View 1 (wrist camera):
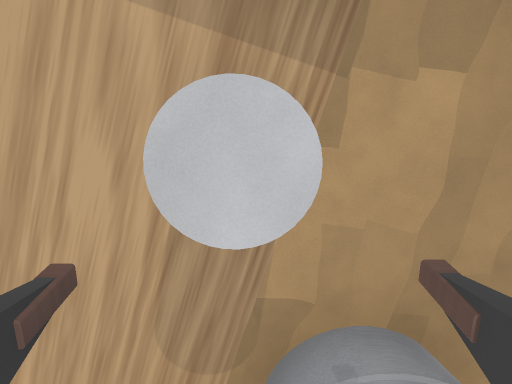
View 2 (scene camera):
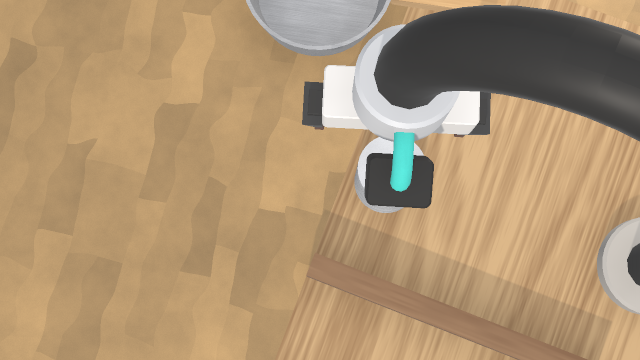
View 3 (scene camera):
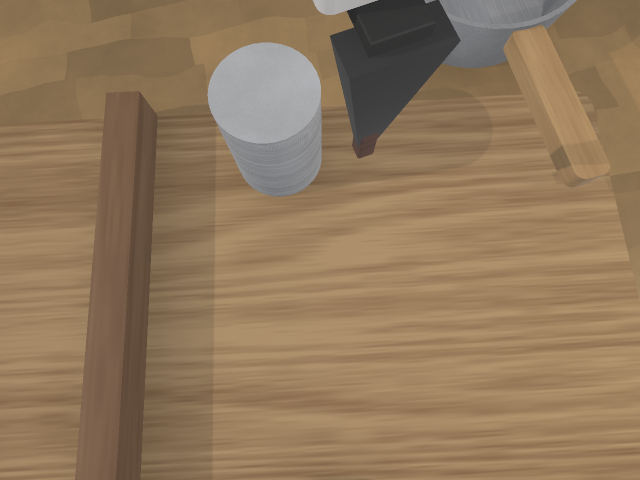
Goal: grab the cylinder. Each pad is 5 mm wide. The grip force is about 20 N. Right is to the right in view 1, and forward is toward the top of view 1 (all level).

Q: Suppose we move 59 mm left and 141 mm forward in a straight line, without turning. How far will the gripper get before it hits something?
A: All the way
